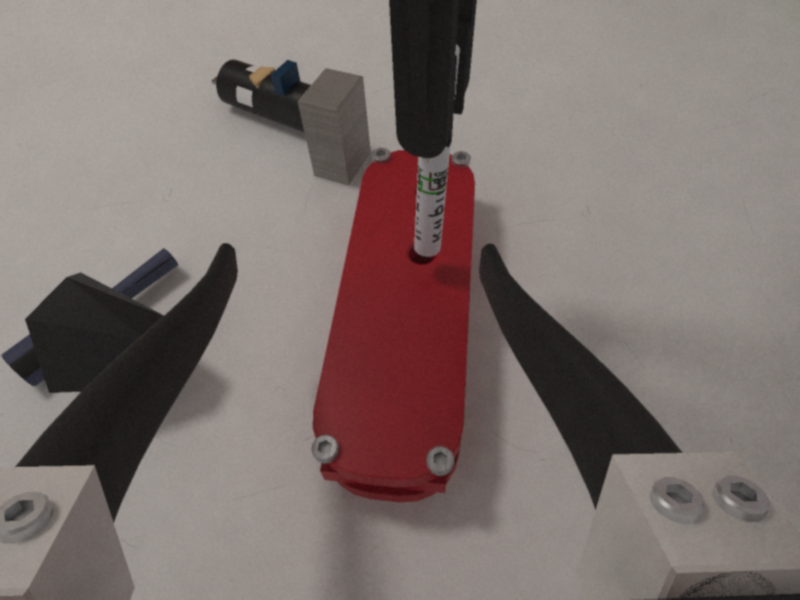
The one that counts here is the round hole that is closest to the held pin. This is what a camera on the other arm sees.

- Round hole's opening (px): [422, 252]
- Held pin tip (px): [427, 247]
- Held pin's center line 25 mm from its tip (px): [432, 179]
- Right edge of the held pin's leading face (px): [440, 247]
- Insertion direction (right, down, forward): [0.05, 0.57, 0.82]
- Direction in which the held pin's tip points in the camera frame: [0.00, 0.66, 0.75]
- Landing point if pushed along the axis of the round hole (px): [427, 268]
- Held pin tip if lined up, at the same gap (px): [422, 230]
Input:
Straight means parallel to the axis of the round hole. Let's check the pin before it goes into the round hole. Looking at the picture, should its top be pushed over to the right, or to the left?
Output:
Left
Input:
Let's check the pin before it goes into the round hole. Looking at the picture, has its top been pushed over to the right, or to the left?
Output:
Right
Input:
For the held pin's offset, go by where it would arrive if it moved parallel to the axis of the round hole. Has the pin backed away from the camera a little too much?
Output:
No
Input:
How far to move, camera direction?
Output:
6 mm away from the camera.
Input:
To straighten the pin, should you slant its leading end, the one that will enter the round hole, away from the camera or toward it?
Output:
away
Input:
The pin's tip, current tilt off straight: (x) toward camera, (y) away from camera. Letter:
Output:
x
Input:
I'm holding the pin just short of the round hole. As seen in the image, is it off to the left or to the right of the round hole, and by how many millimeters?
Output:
To the right, 2 mm
